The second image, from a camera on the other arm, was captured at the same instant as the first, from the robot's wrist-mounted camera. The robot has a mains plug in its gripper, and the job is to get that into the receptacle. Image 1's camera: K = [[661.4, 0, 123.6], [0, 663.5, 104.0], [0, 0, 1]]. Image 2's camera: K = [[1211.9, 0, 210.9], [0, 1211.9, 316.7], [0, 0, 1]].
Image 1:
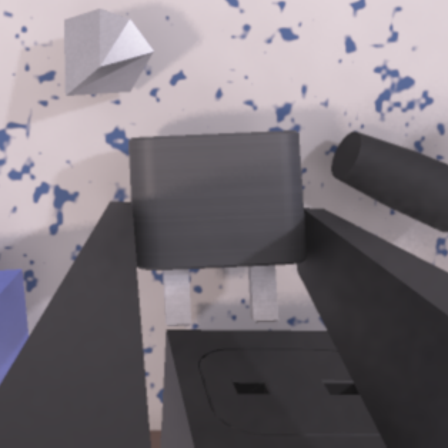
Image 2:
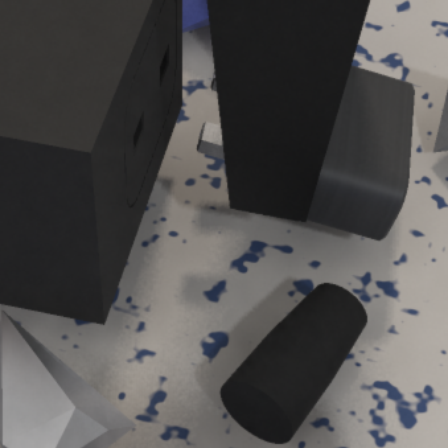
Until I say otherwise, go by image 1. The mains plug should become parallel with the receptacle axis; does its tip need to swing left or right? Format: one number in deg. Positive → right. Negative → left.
-7.2
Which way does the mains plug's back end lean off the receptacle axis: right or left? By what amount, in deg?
Left, 7.2°
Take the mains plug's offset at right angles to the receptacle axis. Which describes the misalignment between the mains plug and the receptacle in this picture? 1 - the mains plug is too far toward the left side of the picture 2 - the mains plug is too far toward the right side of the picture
1
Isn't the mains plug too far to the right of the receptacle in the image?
No
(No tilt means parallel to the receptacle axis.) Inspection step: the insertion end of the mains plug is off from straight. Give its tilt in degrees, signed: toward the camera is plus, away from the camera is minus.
11.0°
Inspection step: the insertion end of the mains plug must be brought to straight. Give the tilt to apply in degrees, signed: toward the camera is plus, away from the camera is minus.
-11.0°
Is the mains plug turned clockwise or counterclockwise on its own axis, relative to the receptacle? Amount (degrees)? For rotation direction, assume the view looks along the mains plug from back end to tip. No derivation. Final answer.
Clockwise, 3.0°
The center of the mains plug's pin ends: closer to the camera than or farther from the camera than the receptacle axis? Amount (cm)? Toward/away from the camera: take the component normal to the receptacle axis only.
Farther, 0.9 cm
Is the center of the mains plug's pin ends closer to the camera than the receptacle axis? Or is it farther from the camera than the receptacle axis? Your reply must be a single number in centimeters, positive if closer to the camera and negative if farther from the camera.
-0.9
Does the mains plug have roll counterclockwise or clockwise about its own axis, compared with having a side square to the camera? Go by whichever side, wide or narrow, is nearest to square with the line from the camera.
Counterclockwise
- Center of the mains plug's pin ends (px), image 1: (221, 322)
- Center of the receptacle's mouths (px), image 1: (297, 387)
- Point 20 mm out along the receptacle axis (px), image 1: (303, 307)
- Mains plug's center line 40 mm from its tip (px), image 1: (213, 164)
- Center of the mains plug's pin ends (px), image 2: (206, 104)
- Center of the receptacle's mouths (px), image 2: (151, 98)
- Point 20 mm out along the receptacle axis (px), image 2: (241, 114)
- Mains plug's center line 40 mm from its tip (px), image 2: (367, 152)
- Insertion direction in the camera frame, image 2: [-0.97, -0.19, 0.12]
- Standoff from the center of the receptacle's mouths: 0.9 cm
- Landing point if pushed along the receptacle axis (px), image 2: (169, 98)
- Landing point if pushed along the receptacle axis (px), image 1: (219, 355)
